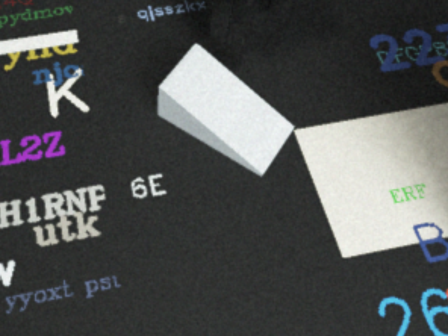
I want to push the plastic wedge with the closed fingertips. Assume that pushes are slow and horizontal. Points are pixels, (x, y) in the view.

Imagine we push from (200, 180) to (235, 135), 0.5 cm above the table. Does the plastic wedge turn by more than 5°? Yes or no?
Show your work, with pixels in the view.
In the view, it goes mostly up.
The center of mass is at (213, 105). Projected to the push's height, it's at (212, 109).
The push's line passes right of the center of mass.
Pushing up, right of the center of mass, turns it counterclockwise.
Answer: Yes
